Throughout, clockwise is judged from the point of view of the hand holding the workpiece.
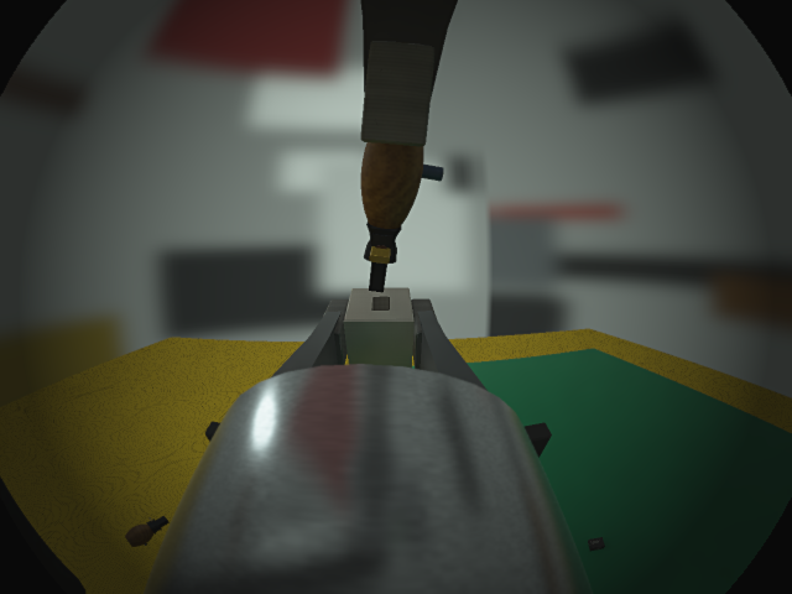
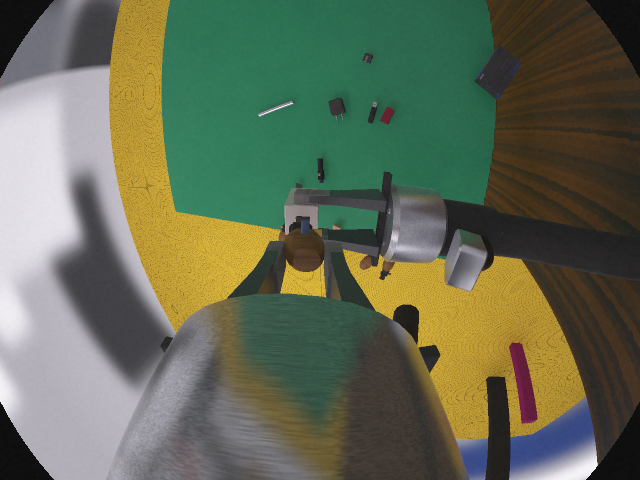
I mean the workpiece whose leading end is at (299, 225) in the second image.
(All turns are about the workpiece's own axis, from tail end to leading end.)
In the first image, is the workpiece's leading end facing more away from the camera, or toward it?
away

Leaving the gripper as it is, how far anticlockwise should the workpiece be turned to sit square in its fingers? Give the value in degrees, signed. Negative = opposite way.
1.9
